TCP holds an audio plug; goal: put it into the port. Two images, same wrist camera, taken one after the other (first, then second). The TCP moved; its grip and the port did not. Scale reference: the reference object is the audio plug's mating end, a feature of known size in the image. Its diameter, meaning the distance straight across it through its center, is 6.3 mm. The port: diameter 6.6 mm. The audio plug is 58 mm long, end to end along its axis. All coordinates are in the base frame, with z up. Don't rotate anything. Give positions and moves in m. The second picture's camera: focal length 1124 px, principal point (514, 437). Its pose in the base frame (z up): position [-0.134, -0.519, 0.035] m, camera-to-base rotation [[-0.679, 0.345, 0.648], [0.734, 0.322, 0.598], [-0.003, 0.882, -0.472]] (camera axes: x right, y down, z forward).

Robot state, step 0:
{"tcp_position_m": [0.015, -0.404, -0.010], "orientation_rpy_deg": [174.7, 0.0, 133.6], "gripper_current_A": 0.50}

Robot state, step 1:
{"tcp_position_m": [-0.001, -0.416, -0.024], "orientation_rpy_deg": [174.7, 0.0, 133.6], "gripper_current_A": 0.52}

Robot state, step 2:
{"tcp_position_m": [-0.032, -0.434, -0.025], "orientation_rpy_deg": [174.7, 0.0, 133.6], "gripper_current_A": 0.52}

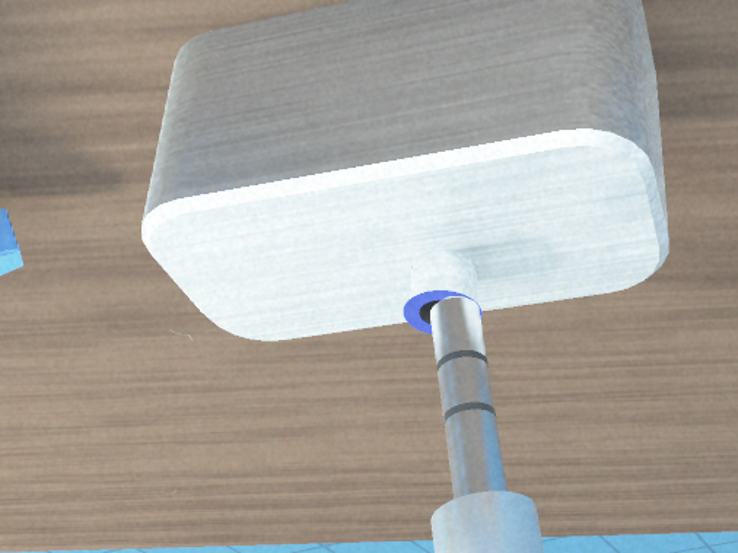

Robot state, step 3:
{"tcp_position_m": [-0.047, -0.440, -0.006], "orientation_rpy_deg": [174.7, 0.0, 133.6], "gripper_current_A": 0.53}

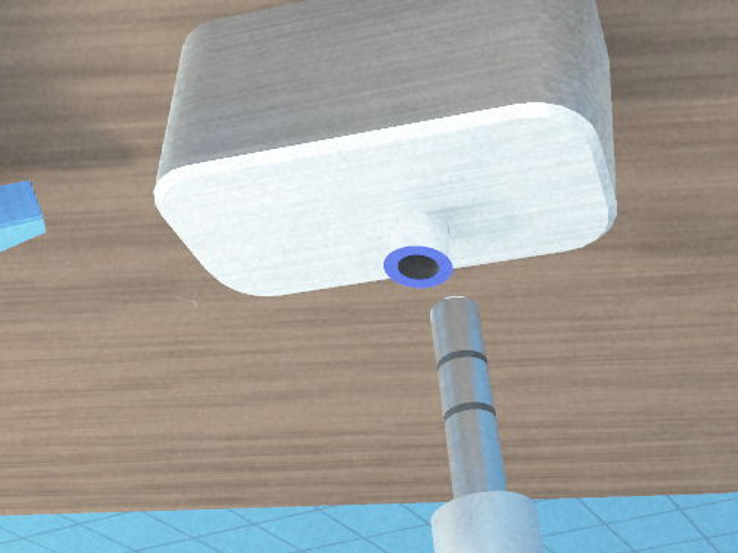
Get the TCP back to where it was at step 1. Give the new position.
[-0.001, -0.416, -0.024]
